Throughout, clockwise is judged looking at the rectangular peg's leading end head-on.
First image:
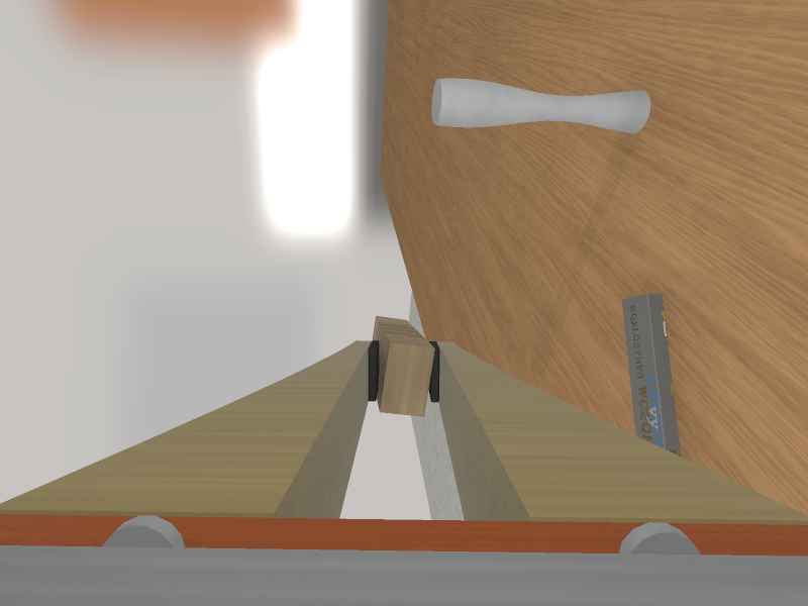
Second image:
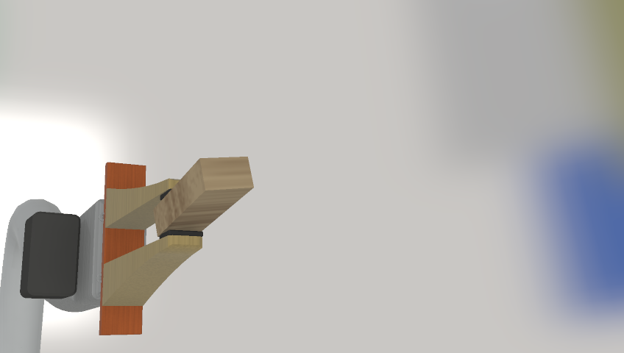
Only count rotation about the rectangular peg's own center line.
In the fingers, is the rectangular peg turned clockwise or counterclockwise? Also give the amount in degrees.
Counterclockwise, 8°
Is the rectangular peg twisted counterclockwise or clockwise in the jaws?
Counterclockwise
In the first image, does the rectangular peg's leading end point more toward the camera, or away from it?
Away
